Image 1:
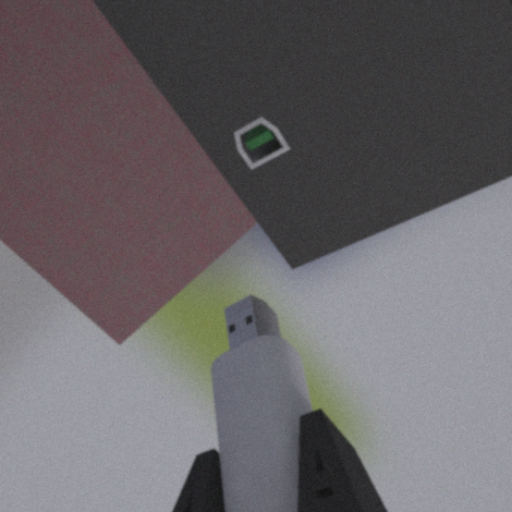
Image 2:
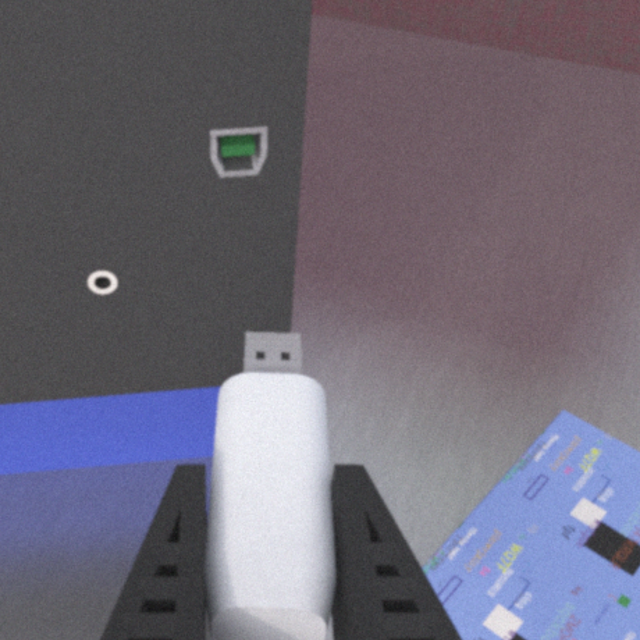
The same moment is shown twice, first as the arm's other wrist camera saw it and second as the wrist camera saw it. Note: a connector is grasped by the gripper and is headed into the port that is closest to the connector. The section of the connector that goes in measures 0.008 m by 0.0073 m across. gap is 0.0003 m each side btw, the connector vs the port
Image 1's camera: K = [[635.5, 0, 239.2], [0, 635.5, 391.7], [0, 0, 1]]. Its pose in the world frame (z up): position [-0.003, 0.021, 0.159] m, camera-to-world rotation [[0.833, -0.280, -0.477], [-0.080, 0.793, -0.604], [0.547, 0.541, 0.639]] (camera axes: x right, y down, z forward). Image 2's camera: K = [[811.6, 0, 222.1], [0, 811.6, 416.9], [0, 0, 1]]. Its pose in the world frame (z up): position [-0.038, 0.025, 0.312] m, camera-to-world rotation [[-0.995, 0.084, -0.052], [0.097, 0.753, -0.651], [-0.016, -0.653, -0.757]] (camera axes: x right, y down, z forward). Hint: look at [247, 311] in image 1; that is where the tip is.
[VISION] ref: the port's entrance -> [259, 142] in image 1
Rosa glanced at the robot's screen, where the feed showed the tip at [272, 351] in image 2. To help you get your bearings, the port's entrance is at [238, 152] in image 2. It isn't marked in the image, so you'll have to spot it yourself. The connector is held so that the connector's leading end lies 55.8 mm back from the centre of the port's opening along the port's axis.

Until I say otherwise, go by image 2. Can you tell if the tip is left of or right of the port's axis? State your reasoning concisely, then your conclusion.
Tip at [272, 351], port at [238, 152]
Gap along the axis ≈ 55.8 mm
Pushed straight in, it lands at [232, 150]
Its miss has a component of 5.5 px left
Scale that way ≈ 5.15 px/mm
Offset = 5.5 / 5.15 = 1.1 mm
=> left
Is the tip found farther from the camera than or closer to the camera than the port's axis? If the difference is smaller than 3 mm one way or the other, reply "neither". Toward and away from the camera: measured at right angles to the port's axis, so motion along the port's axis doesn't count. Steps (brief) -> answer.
Image 2: tip at [272, 351], port at [238, 152]
Image 1: tip at [247, 311], port at [259, 142]
Let g be the gap along the axis, d the offset away from image 2's camera, and s the offset to the right in image 2
s ≈ -1.1 mm
In image 2 it looks 28.7 mm out along the axis: 0.53 g + 0.85 d + 0.01 s = 28.7
In image 1 it looks 28.8 mm out along the axis: 0.52 g - 0.58 d + 0.63 s = 28.8
Solving: g = 55.7 mm, d = -0.9 mm
=> neither
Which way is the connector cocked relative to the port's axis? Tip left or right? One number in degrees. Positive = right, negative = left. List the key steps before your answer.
Tip at [272, 351]
30 mm back along its center line: [270, 502]
If it were straight, that would be at [304, 518]
The difference has a component of 30.6 px left
At about 8.06 px/mm, that's 30.6 / 8.06 = 3.8 mm
Its tail end leans asin(3.8 / 30) = 7° that way, so its tip points right
=> +7
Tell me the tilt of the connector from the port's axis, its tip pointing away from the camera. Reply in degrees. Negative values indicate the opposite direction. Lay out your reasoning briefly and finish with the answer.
Tip at [272, 351]
30 mm back along its center line: [270, 502]
If it were straight, that would be at [304, 518]
The difference has a component of 18.3 px closer to the camera
At about 4.48 px/mm, that's 18.3 / 4.48 = 4.1 mm
Its tail end leans asin(4.1 / 30) = 8° that way, so its tip points farther from the camera
=> +8
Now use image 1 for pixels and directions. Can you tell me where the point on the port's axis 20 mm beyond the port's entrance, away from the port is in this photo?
[253, 193]
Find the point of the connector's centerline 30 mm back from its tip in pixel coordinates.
[270, 452]
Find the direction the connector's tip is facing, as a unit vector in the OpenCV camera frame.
[-0.11, -0.80, 0.59]
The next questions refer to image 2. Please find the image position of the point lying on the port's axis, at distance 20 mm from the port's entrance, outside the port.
[251, 213]
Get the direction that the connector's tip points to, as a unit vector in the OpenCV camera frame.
[0.05, -0.68, 0.73]
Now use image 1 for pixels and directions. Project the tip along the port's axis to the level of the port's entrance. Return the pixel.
[264, 142]
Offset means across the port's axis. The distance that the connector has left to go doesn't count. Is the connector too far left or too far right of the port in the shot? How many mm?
Right, 1.3 mm
